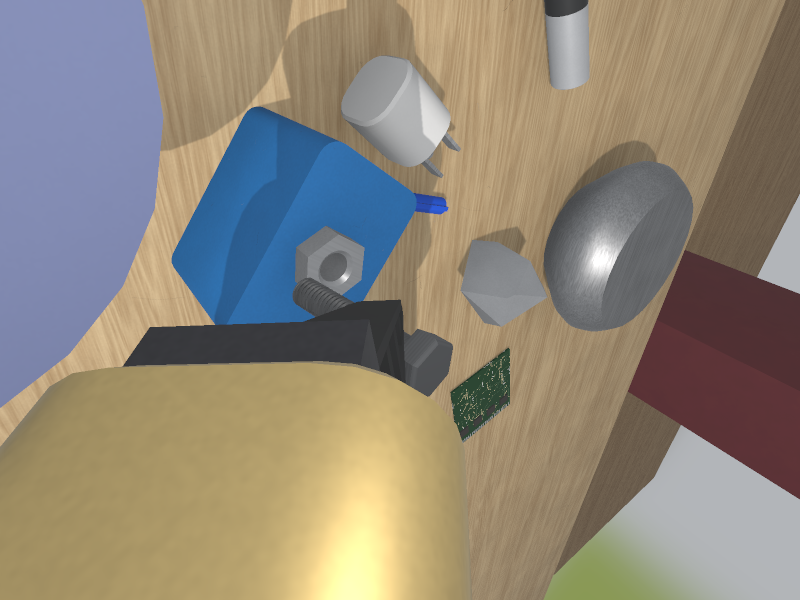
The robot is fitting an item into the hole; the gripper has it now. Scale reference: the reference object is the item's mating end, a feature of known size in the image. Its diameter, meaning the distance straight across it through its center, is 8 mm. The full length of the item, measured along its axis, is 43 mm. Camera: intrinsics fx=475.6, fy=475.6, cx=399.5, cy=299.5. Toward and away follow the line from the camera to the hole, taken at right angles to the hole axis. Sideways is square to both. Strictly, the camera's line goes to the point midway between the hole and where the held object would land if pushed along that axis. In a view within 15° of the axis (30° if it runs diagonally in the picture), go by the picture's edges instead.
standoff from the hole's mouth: 1.06 cm
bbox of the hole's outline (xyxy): [322, 254, 349, 283]
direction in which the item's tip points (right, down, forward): [-0.72, -0.38, 0.58]

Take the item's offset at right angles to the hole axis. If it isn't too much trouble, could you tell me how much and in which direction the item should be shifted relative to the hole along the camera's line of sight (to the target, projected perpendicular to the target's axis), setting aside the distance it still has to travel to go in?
12.1 mm away from the camera
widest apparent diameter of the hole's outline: 31 px
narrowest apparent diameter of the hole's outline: 24 px

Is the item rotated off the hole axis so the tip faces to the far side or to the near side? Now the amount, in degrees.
near side, 4°

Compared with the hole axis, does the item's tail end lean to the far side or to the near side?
far side
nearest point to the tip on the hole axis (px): (356, 285)
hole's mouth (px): (336, 269)
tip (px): (304, 291)

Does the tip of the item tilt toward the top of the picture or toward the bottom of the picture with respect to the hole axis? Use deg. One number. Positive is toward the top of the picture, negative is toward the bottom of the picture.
-8

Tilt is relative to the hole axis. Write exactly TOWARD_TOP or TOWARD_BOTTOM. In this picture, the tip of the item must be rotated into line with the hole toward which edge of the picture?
TOWARD_TOP
